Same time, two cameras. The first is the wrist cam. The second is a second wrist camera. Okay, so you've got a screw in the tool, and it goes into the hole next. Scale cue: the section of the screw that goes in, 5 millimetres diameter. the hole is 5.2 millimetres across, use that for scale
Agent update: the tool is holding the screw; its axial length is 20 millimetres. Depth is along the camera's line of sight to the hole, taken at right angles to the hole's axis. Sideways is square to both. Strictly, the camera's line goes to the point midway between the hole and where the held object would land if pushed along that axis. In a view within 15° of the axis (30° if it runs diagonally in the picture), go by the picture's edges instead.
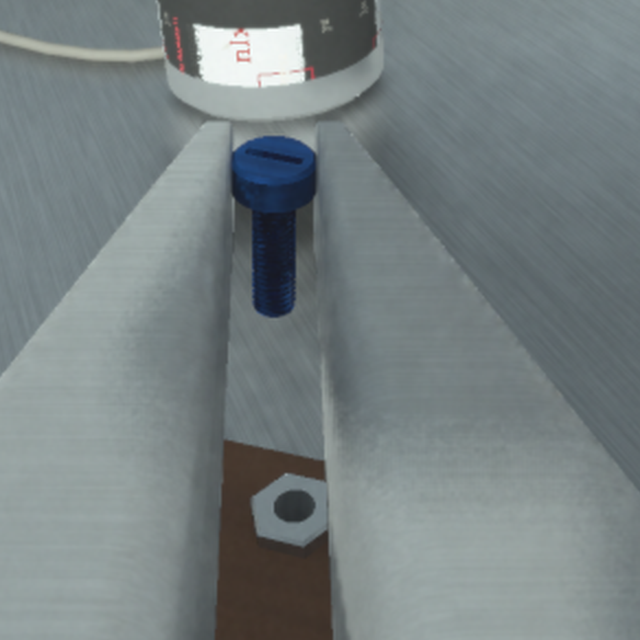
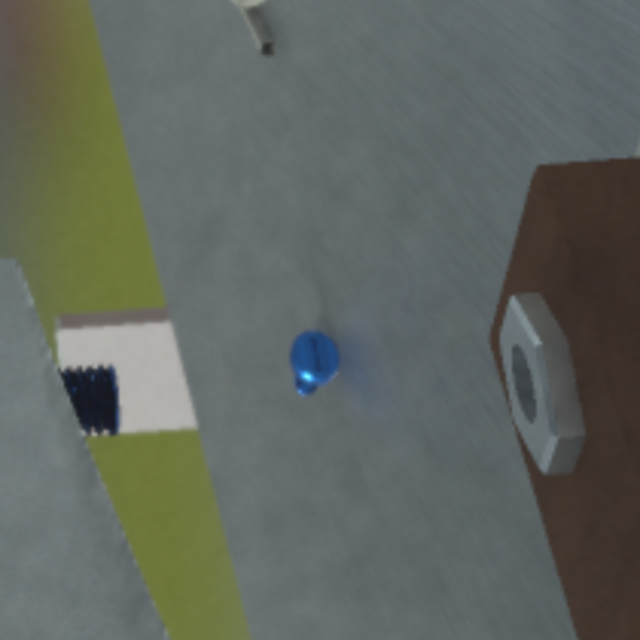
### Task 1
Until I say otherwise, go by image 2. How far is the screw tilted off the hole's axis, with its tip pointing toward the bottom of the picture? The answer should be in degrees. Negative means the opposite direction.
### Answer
2
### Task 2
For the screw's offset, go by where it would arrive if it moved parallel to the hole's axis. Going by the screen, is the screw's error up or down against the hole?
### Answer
The error is up on the screen.
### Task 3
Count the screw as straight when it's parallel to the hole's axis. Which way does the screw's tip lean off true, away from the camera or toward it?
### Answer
Away
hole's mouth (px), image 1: (294, 506)
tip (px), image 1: (273, 304)
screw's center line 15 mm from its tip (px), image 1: (273, 195)
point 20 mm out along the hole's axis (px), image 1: (281, 378)
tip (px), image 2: (115, 399)
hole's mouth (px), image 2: (523, 383)
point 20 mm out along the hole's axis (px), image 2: (248, 403)
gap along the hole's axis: 29.5 mm
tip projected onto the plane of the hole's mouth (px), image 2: (517, 370)
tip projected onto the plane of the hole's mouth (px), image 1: (293, 497)
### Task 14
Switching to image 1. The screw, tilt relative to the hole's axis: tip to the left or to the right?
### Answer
left
